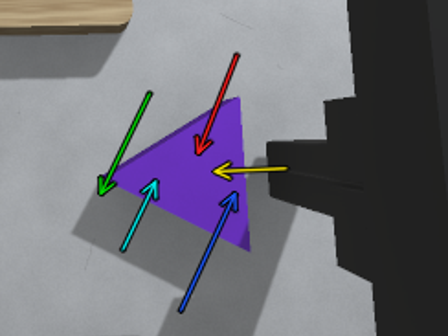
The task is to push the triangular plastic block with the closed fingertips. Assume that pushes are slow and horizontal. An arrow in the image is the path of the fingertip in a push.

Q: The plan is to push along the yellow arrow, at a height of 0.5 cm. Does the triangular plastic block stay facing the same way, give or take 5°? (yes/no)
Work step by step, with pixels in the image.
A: The push goes from [286, 168] to [214, 171].
In the image, it goes mostly left.
The center of mass is at [192, 173].
The push's line passes through the center of mass.
Pushing left, through the center of mass, slides it with almost no turn.
Answer: yes
